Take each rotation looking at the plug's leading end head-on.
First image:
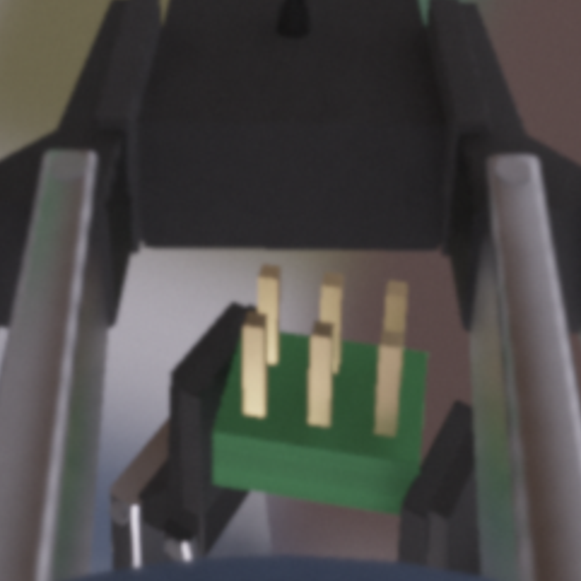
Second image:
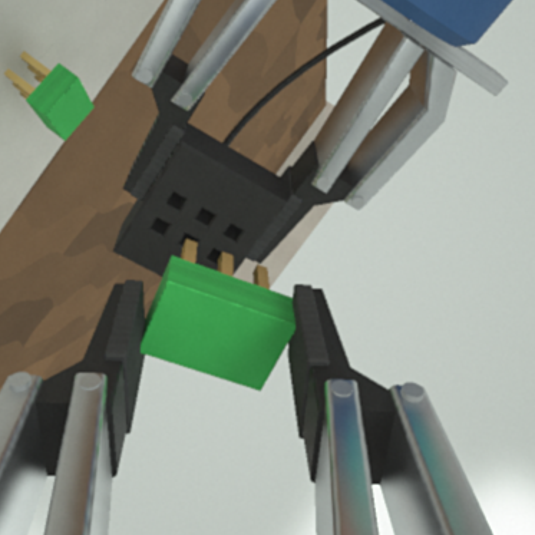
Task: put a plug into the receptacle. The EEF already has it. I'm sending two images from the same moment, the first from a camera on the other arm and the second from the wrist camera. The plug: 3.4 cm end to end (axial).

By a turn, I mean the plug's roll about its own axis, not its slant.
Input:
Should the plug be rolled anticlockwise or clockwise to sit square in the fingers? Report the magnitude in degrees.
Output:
clockwise, 21°
